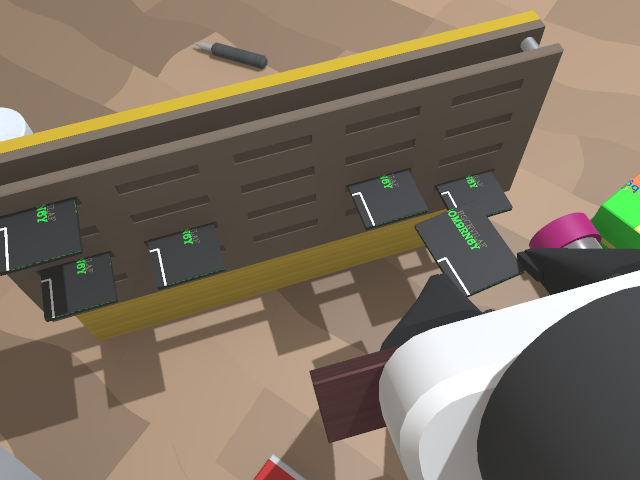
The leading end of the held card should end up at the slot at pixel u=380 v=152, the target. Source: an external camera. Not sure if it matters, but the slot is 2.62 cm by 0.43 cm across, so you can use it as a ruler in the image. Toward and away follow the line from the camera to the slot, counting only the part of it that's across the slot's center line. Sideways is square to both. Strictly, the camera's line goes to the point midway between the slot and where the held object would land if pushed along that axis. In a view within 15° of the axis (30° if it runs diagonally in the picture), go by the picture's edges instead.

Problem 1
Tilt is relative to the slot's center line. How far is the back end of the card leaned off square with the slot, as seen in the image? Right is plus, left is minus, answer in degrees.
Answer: 5°

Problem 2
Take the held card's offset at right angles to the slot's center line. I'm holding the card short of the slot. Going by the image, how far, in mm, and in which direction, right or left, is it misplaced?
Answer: 10 mm, right

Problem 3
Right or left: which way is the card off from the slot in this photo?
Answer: It's off to the right.

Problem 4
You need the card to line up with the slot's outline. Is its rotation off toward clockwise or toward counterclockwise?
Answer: It's off toward counterclockwise.

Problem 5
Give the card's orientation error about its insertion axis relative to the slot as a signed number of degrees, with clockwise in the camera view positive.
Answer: -3°

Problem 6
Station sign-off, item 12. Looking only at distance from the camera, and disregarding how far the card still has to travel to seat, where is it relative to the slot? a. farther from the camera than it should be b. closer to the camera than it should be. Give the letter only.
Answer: a
